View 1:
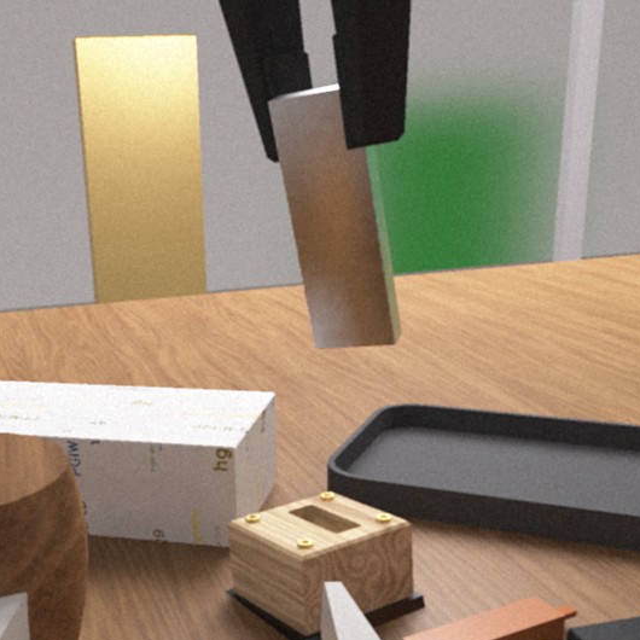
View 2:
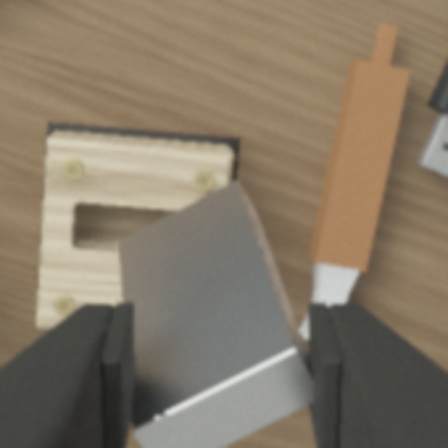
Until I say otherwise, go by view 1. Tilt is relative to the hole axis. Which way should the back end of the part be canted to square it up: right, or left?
It should be canted right.

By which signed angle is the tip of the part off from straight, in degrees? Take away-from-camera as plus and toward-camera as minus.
+11°

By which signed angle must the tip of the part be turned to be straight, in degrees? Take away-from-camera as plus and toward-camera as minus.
-11°

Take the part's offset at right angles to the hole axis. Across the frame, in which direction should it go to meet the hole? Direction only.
left

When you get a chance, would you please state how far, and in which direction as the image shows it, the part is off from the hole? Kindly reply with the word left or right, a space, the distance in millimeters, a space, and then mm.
right 12 mm

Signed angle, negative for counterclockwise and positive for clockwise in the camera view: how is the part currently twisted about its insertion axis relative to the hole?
-33°

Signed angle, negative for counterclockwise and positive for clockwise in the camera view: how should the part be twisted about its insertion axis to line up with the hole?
33°

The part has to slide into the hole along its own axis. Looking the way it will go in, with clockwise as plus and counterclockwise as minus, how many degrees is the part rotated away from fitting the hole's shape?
-33°

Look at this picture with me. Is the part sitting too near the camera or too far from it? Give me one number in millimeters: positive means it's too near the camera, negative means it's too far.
+3 mm

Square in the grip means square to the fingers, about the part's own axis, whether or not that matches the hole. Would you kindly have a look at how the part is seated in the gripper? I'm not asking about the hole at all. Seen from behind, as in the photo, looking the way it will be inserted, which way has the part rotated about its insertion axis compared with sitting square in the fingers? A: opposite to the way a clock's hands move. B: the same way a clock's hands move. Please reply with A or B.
A
